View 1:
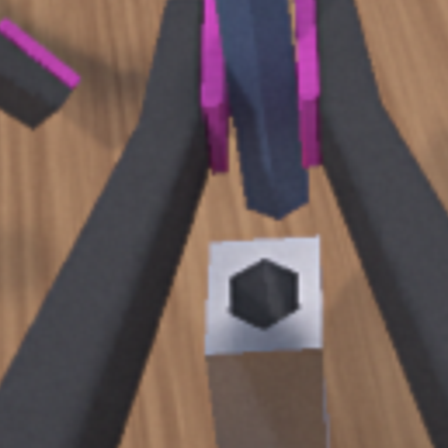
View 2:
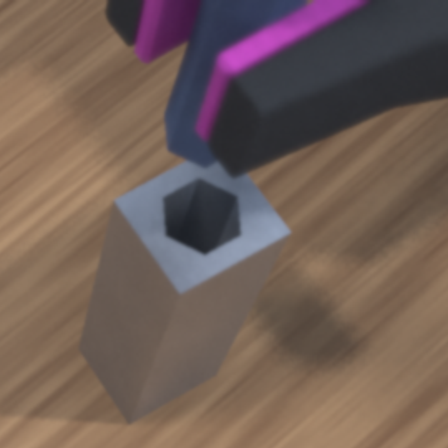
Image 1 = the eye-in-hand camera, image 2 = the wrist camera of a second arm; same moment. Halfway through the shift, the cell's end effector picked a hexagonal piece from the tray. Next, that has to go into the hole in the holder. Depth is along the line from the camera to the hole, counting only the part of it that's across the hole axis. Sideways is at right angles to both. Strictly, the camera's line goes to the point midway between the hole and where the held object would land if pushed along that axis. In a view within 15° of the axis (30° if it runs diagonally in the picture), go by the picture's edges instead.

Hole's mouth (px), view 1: (264, 293)
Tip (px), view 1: (277, 191)
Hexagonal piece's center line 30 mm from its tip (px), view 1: (253, 8)
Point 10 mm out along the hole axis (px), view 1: (259, 242)
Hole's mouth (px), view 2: (201, 216)
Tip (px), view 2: (201, 132)
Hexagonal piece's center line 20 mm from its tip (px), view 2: (244, 22)
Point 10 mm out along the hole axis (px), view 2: (217, 173)
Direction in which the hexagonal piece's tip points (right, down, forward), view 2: [0.01, 0.30, 0.95]
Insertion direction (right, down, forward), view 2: [0.03, 0.33, 0.94]
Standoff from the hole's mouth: 17 mm
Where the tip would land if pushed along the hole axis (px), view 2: (176, 207)
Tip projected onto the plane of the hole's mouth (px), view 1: (283, 278)
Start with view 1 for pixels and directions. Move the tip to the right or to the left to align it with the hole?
Left
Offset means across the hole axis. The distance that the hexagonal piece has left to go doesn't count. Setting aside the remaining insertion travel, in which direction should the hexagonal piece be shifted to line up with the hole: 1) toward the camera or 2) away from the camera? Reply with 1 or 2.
1
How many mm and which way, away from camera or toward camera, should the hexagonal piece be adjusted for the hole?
2 mm toward the camera.
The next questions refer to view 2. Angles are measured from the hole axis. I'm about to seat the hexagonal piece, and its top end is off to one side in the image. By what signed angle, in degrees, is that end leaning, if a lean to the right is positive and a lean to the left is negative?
2°
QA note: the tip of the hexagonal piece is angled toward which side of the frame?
Left
